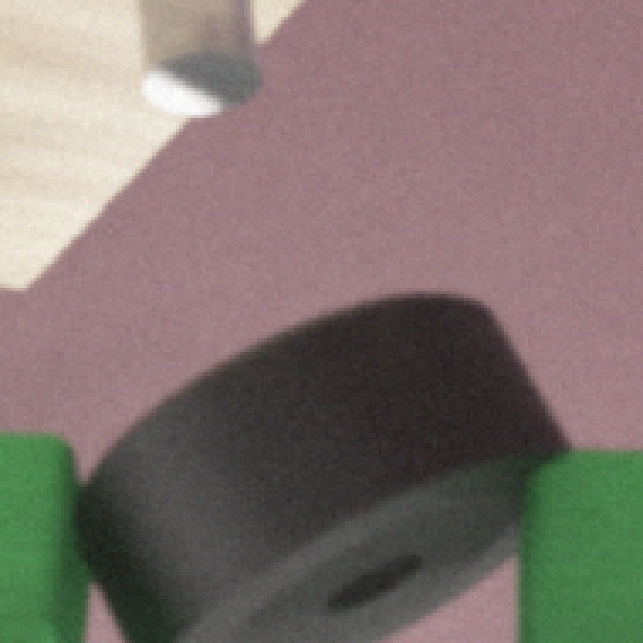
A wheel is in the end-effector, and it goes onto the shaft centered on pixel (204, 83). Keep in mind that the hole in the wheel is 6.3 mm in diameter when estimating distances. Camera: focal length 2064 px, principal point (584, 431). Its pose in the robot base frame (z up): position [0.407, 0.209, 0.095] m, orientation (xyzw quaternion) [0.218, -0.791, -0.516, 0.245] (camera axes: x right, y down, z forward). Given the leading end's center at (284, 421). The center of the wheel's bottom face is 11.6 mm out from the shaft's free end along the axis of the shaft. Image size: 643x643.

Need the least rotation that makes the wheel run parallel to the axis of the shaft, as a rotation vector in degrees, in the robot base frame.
[-10, 18, 0]

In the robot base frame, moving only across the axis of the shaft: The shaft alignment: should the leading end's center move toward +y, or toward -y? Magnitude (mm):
14 mm -y

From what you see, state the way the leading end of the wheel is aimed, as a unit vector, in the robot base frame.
[0.30, 0.17, -0.94]

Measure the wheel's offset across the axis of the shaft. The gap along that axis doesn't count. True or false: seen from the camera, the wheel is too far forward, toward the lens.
False

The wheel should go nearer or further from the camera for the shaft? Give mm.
Nearer, 18 mm.
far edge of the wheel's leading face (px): (291, 498)
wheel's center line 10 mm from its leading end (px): (365, 570)
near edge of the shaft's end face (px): (199, 51)
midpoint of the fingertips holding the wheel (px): (306, 501)
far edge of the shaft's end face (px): (208, 112)
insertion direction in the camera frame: [-0.16, -0.92, 0.35]
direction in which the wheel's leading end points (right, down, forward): [-0.49, -0.83, 0.26]
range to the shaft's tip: 10.8 cm
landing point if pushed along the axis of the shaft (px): (262, 240)
